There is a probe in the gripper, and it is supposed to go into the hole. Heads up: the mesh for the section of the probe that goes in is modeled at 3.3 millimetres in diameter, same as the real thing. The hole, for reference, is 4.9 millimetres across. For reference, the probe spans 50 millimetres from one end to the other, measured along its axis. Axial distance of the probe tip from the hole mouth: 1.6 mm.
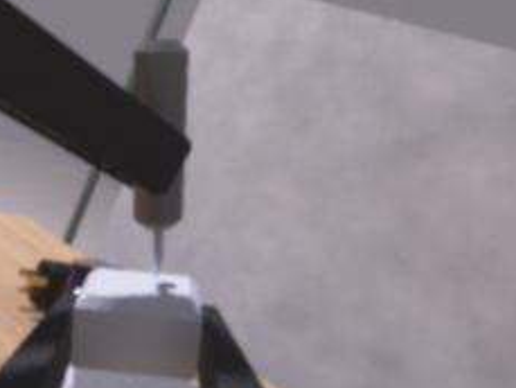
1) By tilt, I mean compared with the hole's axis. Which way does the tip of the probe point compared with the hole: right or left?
Right
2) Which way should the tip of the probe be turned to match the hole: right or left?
Left
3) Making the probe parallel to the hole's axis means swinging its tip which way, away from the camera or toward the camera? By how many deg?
toward, 7 deg
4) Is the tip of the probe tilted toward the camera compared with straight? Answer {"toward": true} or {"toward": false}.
{"toward": false}
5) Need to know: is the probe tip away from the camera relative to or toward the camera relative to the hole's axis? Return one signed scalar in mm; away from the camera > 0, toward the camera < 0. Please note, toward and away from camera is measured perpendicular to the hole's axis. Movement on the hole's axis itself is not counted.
-0.7
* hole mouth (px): (166, 285)
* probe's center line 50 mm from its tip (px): (161, 39)
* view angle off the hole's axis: 72 deg
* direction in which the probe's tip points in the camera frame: [0.00, 0.92, 0.38]
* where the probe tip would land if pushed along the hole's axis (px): (155, 285)
